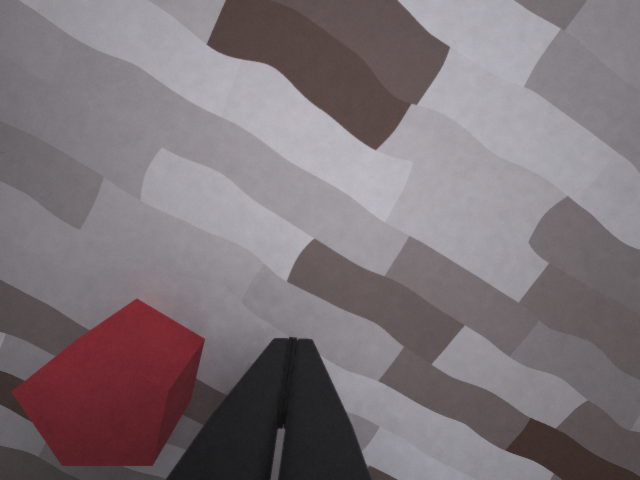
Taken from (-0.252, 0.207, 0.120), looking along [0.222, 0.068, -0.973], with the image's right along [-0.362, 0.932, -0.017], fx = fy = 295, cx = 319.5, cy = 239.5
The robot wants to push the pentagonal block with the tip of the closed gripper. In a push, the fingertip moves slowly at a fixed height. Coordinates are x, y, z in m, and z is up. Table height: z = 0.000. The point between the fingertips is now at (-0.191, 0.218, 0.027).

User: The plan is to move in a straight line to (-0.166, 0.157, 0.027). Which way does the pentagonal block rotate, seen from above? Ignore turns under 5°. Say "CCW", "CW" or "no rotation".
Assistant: CCW
